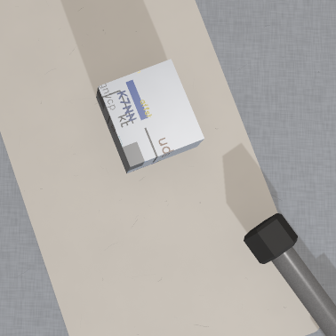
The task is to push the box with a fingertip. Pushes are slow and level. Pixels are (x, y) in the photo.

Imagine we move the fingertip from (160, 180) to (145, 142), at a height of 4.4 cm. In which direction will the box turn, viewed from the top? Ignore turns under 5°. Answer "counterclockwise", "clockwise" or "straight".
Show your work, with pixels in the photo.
In the photo, it goes mostly up.
The center of mass is at (148, 117). Projected to the push's height, it's at (150, 113).
The push's line passes left of the center of mass.
Pushing up, left of the center of mass, turns it clockwise.
Answer: clockwise
